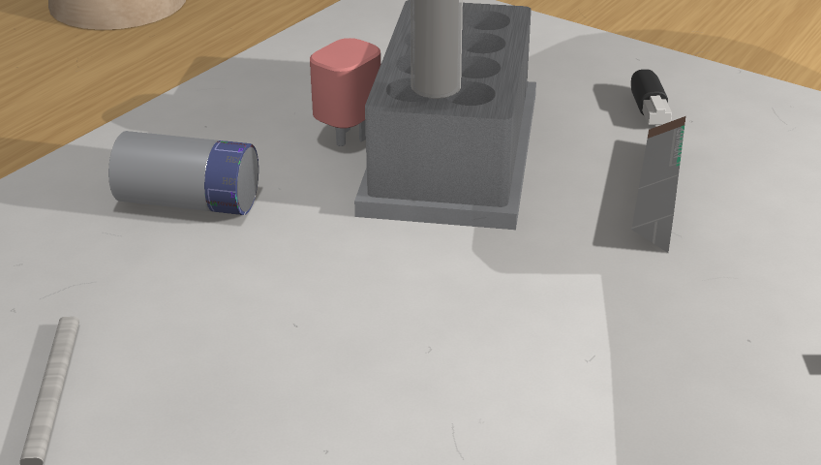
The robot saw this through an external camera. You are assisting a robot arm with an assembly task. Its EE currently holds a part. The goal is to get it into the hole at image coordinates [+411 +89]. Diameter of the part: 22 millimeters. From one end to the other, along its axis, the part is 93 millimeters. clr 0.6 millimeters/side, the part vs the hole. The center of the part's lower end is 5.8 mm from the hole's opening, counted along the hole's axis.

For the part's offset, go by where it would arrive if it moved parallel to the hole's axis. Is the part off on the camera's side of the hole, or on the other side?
the camera's side

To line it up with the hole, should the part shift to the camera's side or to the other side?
the other side

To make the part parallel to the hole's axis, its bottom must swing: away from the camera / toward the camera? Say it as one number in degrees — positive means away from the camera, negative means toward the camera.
0.0
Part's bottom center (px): (435, 88)
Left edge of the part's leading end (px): (413, 88)
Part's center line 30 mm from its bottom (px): (436, 25)
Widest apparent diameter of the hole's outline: 51 px
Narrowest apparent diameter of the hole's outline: 24 px
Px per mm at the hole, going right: 2.2
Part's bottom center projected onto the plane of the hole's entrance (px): (435, 99)
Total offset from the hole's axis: 15 mm
